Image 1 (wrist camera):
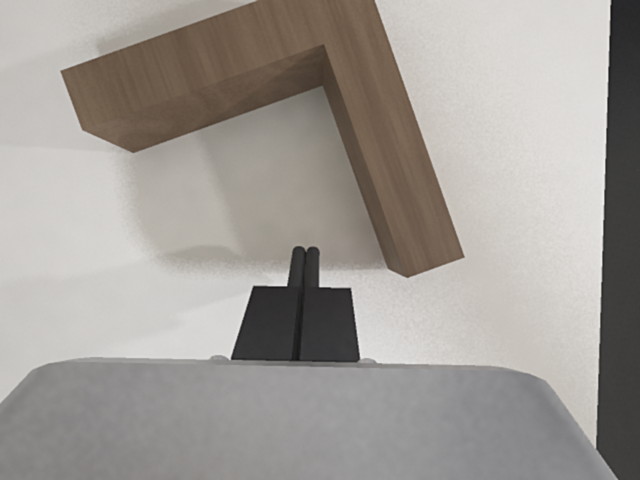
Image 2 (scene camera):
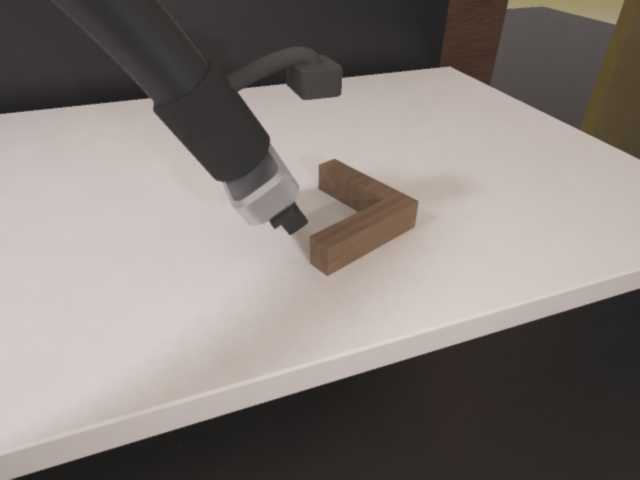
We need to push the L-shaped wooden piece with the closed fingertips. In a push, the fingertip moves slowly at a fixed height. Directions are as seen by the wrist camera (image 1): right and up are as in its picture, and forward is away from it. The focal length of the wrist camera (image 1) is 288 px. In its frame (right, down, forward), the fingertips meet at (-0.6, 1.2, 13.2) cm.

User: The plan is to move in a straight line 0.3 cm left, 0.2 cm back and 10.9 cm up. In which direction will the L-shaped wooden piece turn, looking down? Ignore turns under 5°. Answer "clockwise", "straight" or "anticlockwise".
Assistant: straight
